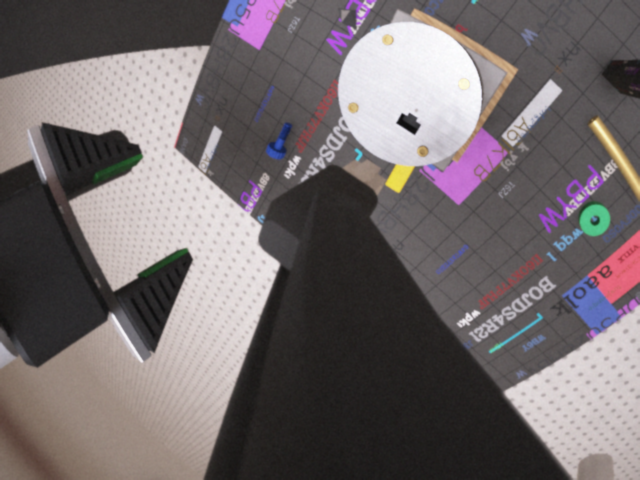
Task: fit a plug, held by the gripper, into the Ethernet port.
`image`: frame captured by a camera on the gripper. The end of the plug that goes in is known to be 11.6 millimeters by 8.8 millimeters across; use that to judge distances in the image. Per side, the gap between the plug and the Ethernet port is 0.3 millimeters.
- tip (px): [366, 177]
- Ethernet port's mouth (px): [408, 123]
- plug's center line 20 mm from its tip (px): [338, 200]
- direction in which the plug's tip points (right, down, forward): [0.47, -0.45, 0.76]
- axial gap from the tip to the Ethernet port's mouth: 0.084 m
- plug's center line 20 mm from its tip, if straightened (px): [341, 199]
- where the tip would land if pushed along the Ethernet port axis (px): [420, 131]

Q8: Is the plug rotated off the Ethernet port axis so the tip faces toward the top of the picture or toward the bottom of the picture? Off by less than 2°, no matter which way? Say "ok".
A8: ok

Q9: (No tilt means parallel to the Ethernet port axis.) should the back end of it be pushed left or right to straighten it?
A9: right

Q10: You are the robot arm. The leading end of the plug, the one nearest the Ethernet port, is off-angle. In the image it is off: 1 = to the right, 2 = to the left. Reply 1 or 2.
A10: 1

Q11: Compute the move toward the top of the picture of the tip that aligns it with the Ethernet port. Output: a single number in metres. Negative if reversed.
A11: 0.003

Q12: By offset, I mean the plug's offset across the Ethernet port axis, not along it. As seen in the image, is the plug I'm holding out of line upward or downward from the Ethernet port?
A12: downward
